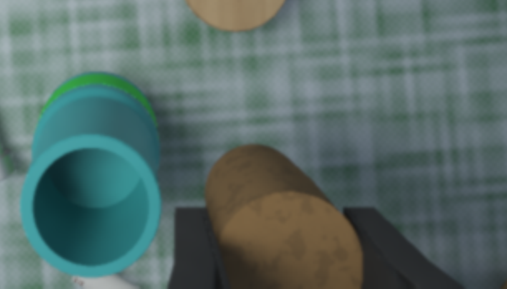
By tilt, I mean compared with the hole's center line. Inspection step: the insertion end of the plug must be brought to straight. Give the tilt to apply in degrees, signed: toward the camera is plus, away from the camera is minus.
-2°
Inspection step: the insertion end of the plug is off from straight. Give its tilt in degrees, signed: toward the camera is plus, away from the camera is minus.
2°
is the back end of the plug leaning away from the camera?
yes
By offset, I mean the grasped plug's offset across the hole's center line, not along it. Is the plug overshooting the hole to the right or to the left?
right
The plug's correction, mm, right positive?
-36.8 mm
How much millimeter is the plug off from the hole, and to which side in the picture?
36.8 mm to the right
